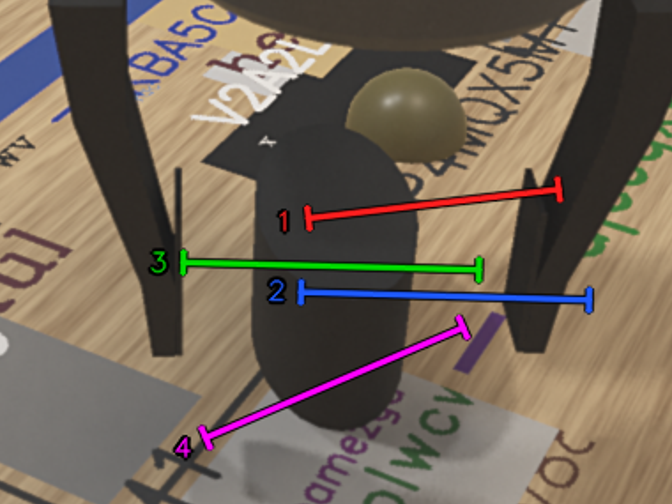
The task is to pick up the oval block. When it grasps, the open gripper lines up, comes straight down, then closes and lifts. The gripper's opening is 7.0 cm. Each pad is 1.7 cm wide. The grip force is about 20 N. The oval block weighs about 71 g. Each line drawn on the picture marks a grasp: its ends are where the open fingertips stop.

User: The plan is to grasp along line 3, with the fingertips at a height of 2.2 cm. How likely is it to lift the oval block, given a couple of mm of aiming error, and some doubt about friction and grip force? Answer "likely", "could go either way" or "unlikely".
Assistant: likely
